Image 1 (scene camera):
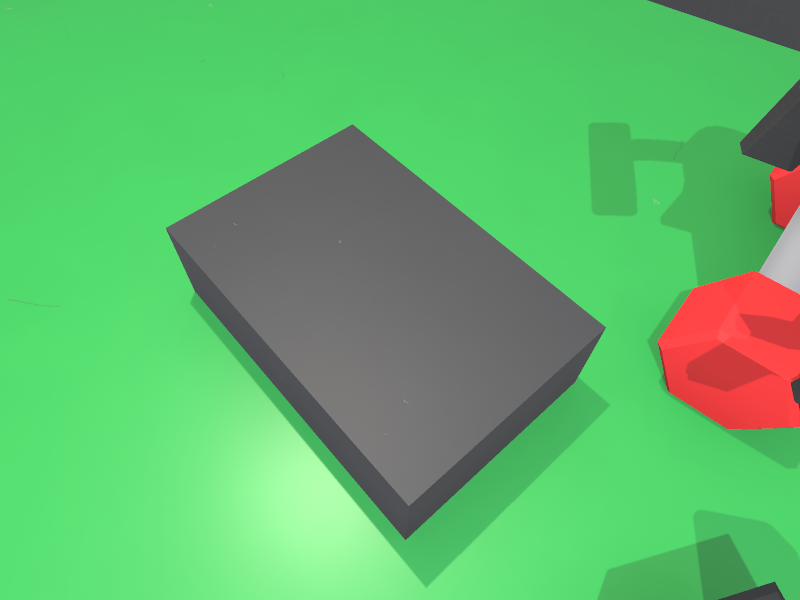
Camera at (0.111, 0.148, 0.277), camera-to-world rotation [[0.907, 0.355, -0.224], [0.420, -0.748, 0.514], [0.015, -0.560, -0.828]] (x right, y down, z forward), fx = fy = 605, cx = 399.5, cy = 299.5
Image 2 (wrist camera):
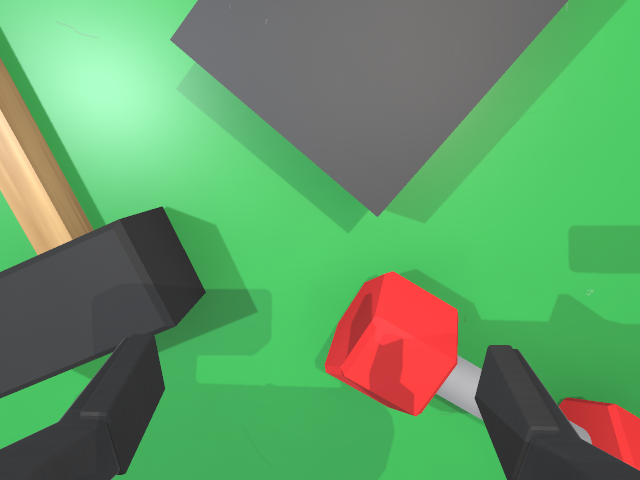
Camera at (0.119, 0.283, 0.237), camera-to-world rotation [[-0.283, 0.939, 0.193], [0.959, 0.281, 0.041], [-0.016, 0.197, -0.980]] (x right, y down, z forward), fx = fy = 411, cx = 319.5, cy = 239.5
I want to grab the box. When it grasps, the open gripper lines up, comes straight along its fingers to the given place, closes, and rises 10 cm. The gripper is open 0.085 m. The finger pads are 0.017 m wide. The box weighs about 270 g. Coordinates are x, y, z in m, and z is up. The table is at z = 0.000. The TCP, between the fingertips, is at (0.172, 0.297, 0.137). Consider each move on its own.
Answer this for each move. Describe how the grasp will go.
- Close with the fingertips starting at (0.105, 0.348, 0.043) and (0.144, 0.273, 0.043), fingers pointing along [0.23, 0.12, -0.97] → It slips out as the fingers close.
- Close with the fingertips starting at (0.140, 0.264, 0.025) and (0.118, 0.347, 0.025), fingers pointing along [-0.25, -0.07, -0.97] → It slips out as the fingers close.
